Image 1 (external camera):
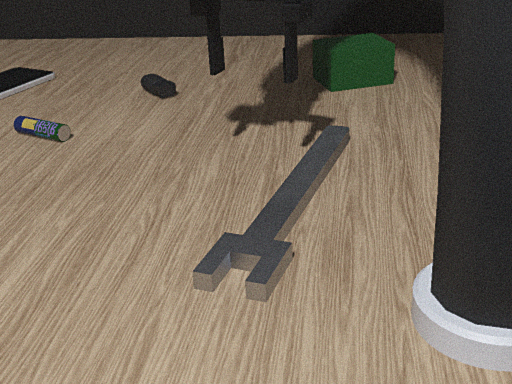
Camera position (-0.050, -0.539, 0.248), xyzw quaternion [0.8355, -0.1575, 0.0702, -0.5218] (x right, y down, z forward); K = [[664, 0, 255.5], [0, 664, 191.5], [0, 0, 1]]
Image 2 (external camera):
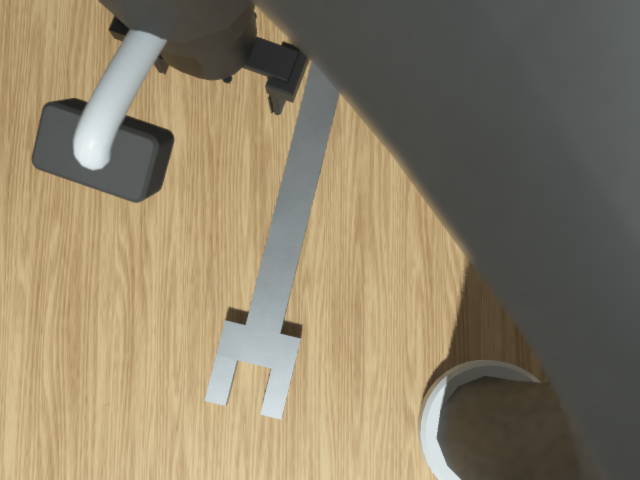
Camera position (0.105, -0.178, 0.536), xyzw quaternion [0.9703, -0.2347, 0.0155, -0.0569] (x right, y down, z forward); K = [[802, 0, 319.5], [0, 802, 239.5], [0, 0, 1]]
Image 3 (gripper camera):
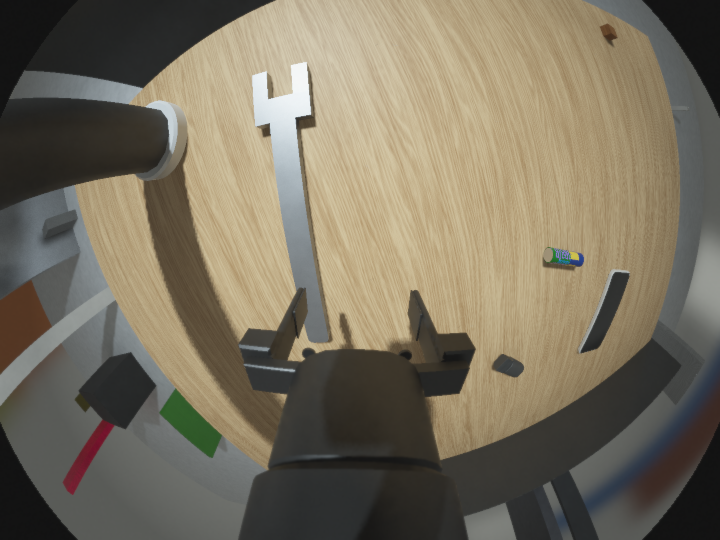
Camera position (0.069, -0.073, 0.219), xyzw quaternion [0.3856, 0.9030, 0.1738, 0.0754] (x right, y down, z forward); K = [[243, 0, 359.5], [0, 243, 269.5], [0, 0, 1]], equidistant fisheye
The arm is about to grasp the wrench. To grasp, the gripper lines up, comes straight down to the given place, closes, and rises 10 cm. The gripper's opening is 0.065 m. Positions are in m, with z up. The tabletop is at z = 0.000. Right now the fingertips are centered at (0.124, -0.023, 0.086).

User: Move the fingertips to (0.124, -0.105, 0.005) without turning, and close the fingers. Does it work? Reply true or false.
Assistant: true

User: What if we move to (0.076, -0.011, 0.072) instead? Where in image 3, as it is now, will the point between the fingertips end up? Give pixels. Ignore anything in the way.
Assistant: (421, 254)

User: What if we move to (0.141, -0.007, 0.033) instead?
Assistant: (358, 294)

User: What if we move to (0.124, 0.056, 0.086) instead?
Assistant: (432, 362)

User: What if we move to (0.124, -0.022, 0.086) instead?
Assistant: (359, 302)

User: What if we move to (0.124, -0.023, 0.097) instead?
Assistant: (357, 310)

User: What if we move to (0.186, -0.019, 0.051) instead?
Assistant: (312, 329)

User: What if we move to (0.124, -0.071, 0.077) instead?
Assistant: (302, 247)

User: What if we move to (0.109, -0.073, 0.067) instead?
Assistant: (317, 223)
